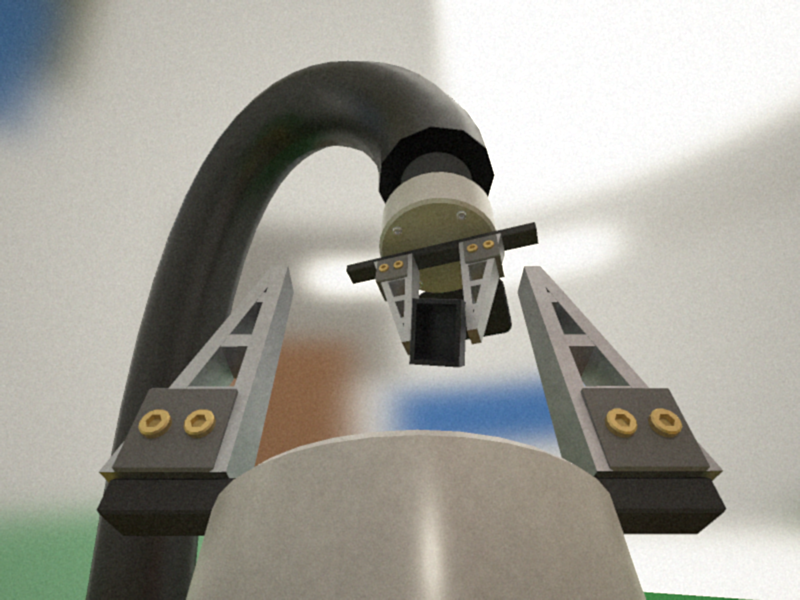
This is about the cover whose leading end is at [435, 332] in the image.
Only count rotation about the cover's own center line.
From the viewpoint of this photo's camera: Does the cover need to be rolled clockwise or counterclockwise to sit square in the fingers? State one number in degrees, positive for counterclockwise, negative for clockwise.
12.6
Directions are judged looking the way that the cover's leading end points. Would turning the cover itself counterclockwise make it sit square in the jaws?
No
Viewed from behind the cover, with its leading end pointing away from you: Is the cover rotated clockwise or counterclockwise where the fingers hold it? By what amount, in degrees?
Counterclockwise, 12.6°
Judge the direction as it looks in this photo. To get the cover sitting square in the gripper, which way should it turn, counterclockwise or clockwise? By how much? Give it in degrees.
Counterclockwise, 12.6°
